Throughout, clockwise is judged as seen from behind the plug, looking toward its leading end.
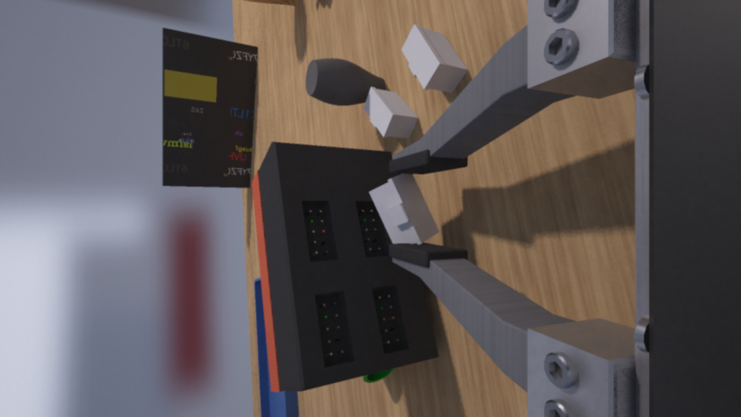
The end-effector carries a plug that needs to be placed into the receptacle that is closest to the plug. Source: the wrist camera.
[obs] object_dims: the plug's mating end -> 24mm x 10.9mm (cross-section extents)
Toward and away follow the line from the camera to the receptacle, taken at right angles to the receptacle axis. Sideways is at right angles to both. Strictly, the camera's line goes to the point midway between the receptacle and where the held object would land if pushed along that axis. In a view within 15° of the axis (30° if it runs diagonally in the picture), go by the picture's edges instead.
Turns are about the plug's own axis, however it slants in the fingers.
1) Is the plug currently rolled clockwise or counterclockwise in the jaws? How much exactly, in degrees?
Counterclockwise, 20°
